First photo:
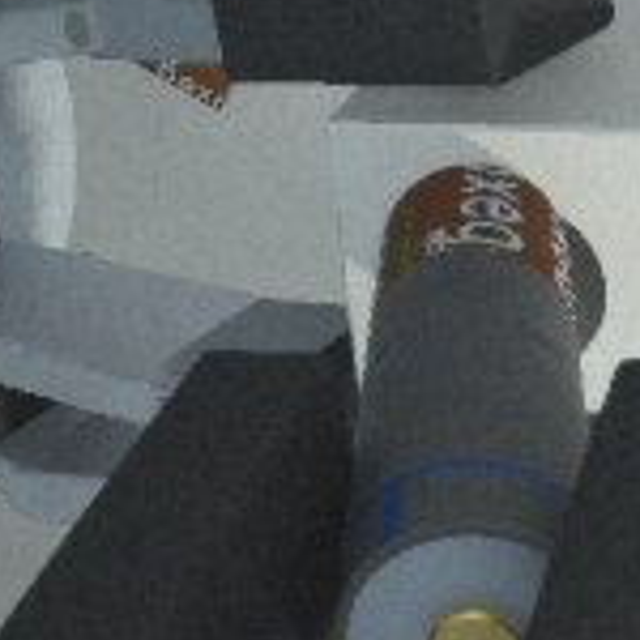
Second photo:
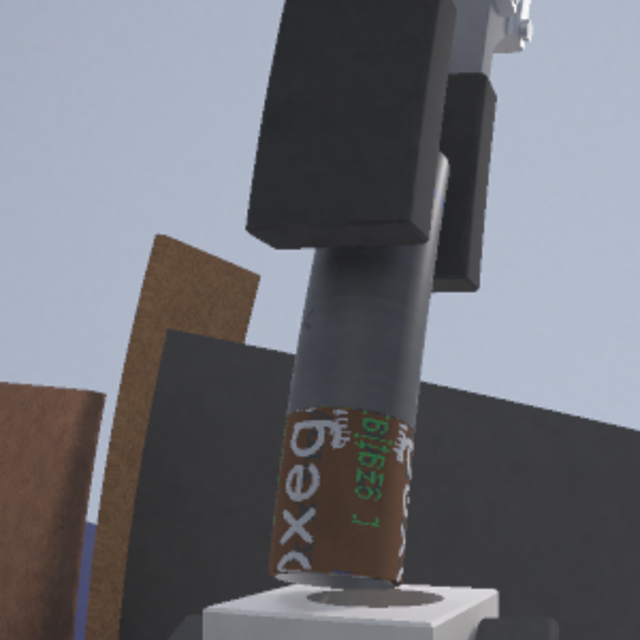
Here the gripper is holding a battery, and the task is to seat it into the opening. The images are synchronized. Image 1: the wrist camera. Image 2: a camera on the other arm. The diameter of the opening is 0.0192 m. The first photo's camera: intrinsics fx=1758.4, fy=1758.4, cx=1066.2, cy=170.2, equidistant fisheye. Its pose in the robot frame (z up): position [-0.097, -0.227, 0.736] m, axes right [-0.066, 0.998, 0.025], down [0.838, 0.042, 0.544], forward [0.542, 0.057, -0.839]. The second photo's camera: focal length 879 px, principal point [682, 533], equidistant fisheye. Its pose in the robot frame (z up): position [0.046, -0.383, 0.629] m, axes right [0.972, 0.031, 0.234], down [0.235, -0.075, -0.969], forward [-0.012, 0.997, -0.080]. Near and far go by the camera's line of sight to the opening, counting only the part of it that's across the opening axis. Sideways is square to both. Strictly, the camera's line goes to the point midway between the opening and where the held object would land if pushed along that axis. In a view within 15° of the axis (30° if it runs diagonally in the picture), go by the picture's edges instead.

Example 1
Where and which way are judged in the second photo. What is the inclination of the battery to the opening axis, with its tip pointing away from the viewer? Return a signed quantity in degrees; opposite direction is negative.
-13.3
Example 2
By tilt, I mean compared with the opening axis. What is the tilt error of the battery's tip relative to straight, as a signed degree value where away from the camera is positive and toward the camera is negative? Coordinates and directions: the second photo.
-13.3°
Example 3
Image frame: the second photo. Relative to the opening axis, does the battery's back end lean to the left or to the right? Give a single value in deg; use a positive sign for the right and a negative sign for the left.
4.3
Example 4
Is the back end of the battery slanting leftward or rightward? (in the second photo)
It slants rightward.
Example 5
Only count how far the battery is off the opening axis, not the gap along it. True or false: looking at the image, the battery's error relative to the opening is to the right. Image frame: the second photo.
False
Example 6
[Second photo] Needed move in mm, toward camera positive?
-0.9 mm
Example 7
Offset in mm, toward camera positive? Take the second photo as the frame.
0.9 mm
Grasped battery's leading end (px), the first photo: [474, 251]
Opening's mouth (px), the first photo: [512, 287]
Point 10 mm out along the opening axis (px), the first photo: [488, 333]
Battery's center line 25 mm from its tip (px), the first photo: [472, 366]
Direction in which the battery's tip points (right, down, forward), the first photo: [-0.30, -0.34, 0.89]
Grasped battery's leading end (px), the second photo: [334, 582]
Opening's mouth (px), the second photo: [375, 597]
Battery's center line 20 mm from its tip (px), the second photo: [348, 437]
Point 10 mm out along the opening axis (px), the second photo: [375, 523]
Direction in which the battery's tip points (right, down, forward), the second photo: [-0.02, 0.98, -0.19]
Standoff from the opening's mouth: 2.1 mm
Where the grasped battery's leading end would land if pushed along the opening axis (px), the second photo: [335, 598]
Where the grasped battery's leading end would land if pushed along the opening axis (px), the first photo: [479, 242]
